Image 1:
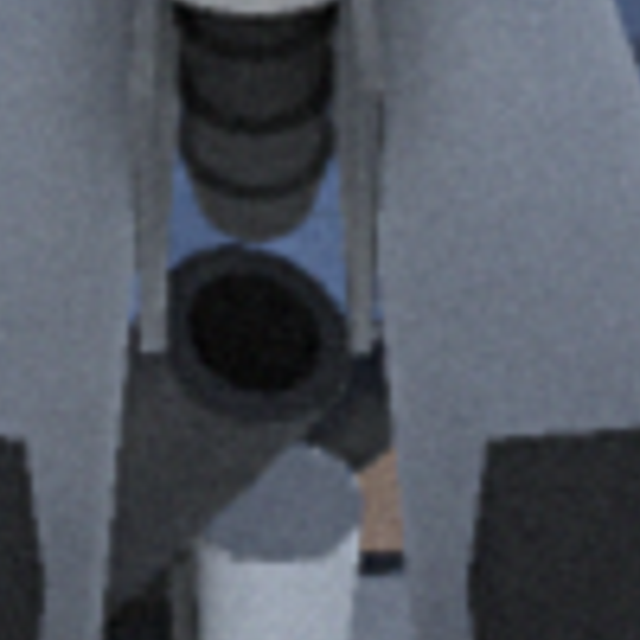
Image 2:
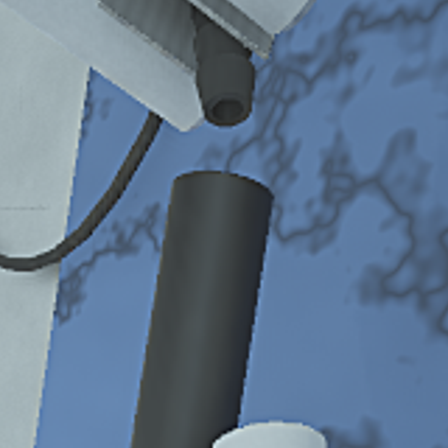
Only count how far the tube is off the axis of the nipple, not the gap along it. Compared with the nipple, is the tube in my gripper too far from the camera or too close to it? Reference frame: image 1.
It's too close to the camera.
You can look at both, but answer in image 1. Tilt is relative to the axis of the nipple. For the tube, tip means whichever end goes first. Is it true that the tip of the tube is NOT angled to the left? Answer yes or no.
yes
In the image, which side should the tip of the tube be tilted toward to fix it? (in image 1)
Left
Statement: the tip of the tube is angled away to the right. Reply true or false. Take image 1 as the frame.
true
